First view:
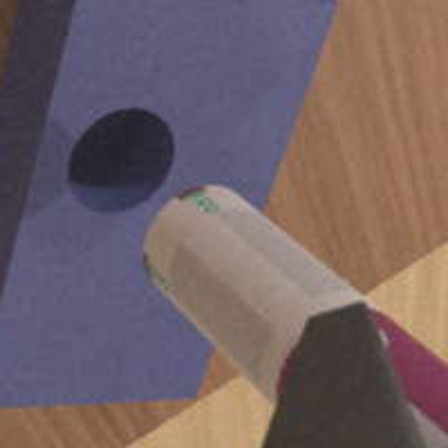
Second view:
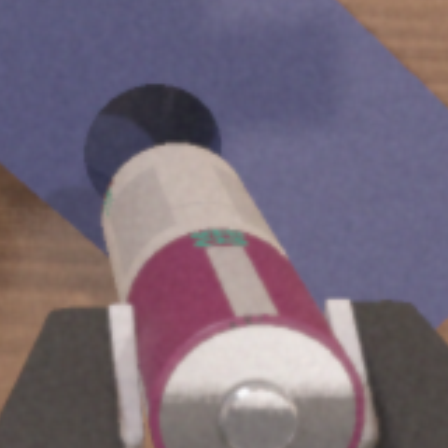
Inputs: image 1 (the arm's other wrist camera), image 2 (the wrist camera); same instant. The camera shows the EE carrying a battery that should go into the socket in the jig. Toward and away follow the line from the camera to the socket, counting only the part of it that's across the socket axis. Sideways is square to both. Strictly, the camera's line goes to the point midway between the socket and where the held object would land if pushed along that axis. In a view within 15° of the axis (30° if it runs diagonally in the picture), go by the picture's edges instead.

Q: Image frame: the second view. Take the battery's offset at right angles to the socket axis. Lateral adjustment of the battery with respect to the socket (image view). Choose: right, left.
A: Right
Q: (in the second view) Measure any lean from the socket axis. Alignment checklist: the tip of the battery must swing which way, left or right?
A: left
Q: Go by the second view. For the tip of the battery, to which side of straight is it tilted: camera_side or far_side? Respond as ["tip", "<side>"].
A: ["tip", "far_side"]
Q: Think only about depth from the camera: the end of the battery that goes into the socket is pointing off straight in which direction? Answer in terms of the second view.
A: Away from the camera
